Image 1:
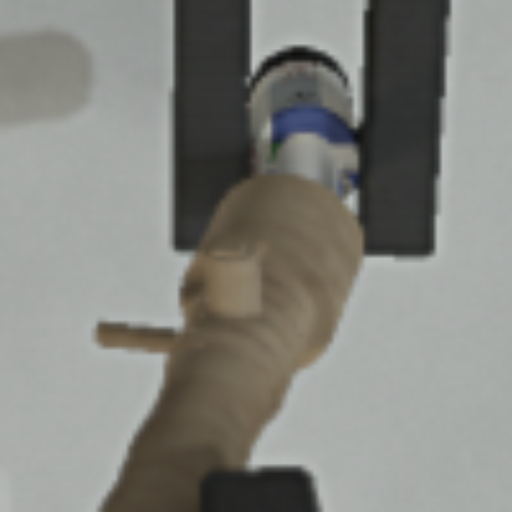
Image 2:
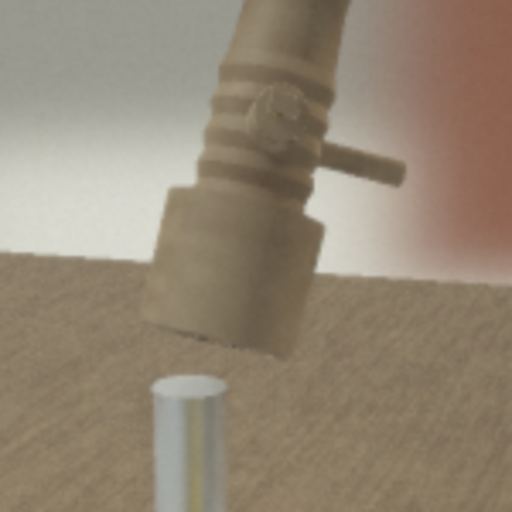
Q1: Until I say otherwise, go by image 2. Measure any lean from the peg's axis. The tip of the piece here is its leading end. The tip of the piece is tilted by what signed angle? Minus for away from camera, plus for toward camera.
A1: +17°
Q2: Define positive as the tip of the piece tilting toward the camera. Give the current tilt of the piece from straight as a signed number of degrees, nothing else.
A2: 17
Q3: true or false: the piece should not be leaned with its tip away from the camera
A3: false
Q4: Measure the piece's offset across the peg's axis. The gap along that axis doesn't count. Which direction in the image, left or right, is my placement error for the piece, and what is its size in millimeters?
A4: Right, 2.4 mm
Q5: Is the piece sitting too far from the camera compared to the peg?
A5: No
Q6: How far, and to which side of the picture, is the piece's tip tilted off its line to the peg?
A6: 14° to the left
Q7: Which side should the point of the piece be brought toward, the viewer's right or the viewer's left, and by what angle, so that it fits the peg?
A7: The viewer's right, 14°
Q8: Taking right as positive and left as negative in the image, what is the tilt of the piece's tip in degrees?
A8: -14°
